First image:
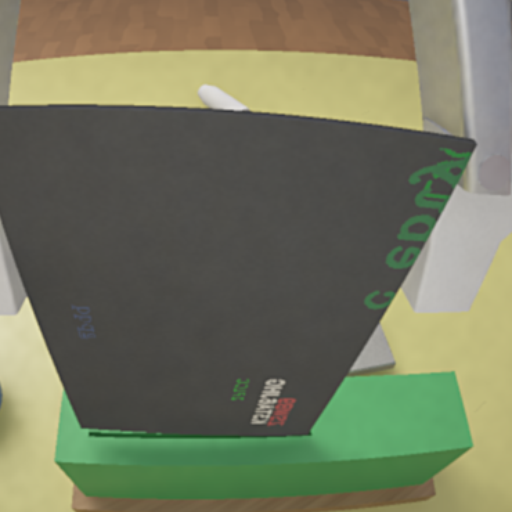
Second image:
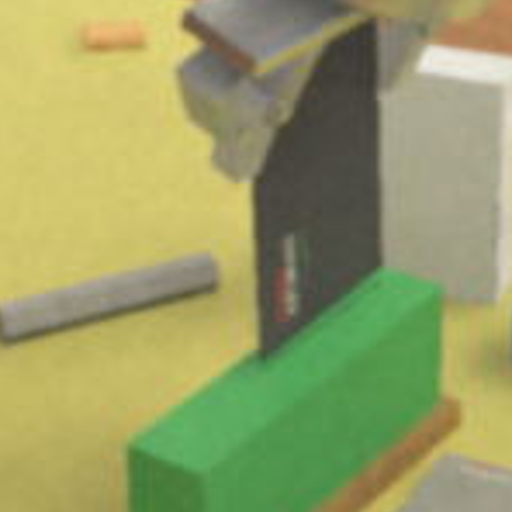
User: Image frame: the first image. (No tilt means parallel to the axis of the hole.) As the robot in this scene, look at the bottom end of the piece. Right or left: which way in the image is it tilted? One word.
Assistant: left

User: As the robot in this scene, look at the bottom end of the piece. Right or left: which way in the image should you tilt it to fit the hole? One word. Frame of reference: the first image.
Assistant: right

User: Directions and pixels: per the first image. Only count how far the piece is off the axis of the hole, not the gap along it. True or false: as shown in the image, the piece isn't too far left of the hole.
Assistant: False

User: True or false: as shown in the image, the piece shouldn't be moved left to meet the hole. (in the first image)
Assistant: True
